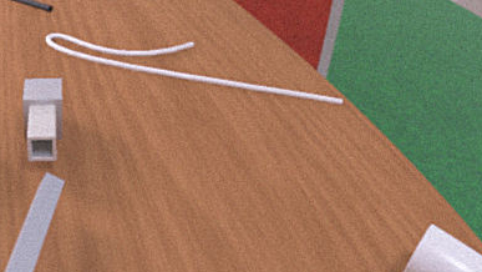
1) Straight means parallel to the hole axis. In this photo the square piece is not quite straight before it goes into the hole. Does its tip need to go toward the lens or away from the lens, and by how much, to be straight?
Away from the lens, 2°

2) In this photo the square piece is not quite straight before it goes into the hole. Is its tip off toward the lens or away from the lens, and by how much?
Toward the lens, 2°

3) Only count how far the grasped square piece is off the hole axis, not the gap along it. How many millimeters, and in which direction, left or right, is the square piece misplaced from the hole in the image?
4.0 mm, right

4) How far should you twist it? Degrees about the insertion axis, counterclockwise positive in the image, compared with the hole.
+26

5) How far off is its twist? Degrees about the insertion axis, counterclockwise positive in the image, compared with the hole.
-26

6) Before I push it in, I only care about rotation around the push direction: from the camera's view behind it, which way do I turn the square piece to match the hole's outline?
Counterclockwise

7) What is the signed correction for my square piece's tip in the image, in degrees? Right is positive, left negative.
-13°

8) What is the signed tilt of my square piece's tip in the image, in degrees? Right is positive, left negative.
13°

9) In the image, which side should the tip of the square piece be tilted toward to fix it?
Left
